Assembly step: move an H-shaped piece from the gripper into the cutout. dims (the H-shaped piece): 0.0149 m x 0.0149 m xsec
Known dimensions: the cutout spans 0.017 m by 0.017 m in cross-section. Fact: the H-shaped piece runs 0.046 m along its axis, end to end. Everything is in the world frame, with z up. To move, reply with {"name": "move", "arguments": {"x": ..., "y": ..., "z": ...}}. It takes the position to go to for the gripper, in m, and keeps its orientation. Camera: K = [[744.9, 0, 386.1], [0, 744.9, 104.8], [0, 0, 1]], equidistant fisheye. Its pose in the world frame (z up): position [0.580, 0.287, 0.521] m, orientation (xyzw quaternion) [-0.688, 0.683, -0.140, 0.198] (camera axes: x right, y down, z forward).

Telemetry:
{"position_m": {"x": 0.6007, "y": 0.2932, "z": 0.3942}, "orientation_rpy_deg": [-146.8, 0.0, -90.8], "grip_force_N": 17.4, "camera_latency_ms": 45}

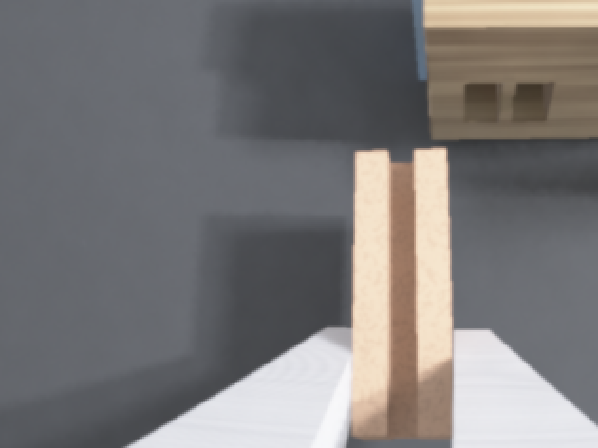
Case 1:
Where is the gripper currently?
{"x": 0.6007, "y": 0.2932, "z": 0.3942}
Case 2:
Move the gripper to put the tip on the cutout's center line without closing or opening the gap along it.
{"name": "move", "arguments": {"x": 0.6007, "y": 0.2737, "z": 0.3850}}
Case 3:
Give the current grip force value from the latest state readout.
17.4 N
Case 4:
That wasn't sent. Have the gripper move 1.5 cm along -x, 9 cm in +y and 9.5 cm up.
{"name": "move", "arguments": {"x": 0.5857, "y": 0.3832, "z": 0.4892}}
